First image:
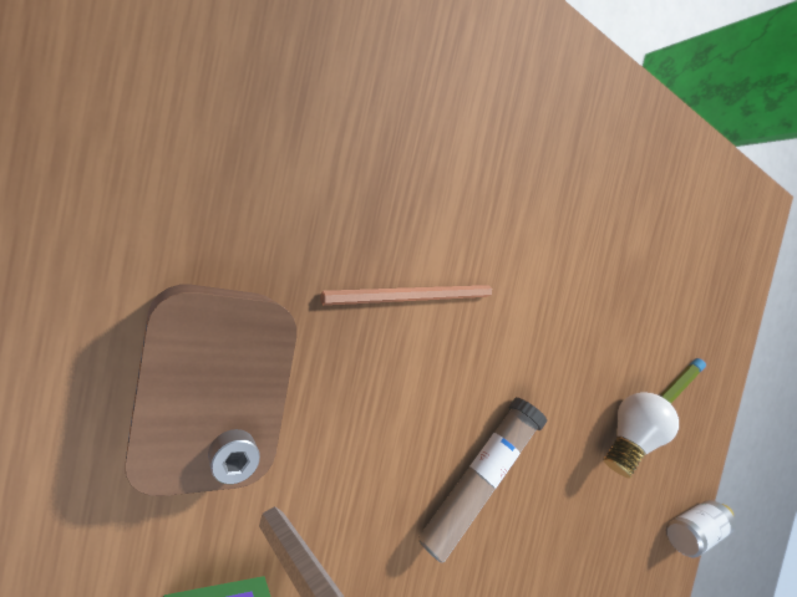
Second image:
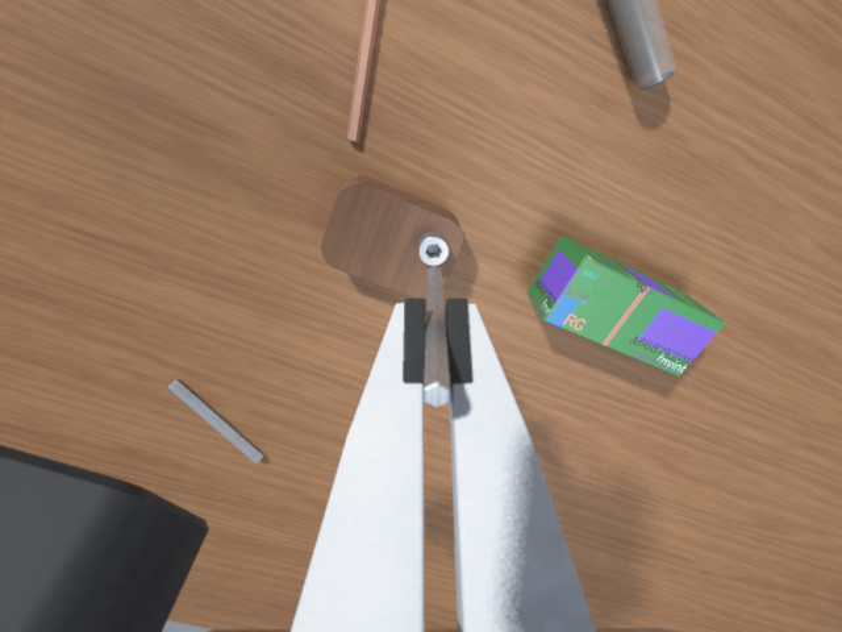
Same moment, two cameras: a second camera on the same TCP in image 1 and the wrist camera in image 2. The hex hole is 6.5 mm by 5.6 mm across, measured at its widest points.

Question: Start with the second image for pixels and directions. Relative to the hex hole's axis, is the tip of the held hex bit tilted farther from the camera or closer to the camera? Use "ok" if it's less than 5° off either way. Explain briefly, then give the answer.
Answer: Tip at [434, 272]
50 mm back along its center line: [435, 326]
If it were straight, that would be at [445, 344]
The difference has a component of 18.8 px closer to the camera
At about 3.32 px/mm, that's 18.8 / 3.32 = 5.7 mm
Its tail end leans asin(5.7 / 50) = 7° that way, so its tip points farther from the camera
Answer: farther
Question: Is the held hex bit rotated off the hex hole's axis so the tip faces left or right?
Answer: right
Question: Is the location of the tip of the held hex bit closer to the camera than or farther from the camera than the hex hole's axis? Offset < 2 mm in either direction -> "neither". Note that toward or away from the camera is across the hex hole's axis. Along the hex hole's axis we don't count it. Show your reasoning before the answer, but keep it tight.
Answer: The second image: tip at [434, 272], hex hole at [433, 251]
The first image: tip at [270, 518], hex hole at [236, 462]
Let g be the gap along the axis, d the offset away from the second image's camera, and s the offset to the right in the second image
s ≈ -1.0 mm
In the second image it looks 7.4 mm out along the axis: 0.34 g + 0.94 d + 0.01 s = 7.4
In the first image it looks 14.1 mm out along the axis: 0.5 g + 0.11 d + 0.86 s = 14.1
Solving: g = 30.6 mm, d = -3.2 mm
Answer: closer
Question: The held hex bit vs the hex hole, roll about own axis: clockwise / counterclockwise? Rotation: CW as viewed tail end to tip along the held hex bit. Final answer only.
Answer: counterclockwise
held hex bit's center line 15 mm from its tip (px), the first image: [296, 557]
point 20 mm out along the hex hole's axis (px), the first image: [250, 503]
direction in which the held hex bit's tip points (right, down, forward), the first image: [-0.58, -0.07, 0.81]
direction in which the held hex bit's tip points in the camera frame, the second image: [0.02, -0.37, 0.93]
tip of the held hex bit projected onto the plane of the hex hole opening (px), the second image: [430, 245]
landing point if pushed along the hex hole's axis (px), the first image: [245, 454]
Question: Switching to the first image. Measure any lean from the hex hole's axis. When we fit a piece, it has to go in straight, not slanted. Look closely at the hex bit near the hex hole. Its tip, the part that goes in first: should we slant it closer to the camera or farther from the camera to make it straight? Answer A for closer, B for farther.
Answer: A
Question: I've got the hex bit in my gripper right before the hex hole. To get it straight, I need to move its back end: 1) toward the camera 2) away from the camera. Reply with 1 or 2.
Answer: 2
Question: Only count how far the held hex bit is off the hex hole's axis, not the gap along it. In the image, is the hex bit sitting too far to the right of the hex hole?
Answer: Yes
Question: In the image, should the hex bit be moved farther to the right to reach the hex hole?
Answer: No
